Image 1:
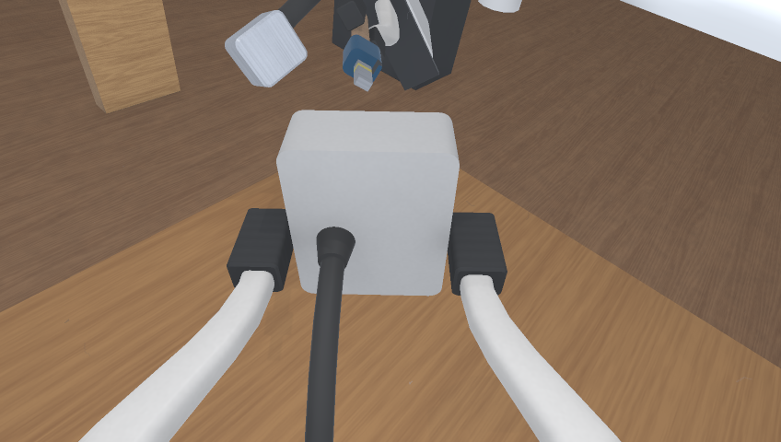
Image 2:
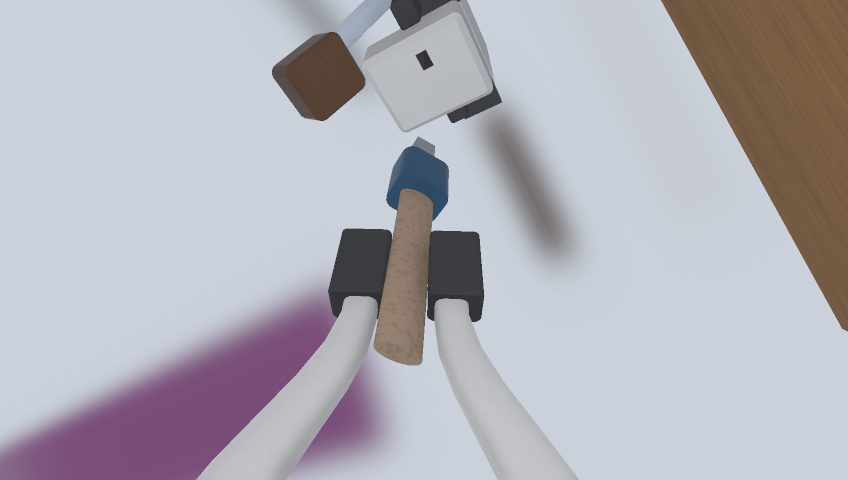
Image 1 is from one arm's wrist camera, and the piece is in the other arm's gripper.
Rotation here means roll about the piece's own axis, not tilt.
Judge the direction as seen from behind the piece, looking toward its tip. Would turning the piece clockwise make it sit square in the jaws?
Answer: no
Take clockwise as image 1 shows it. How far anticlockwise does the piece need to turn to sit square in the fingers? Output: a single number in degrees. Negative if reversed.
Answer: -30.3
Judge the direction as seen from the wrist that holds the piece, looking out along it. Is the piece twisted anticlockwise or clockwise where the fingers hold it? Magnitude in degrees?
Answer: clockwise, 30.3°
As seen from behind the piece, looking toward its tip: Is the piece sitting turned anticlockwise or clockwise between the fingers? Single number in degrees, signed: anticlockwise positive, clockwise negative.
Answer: -30.3
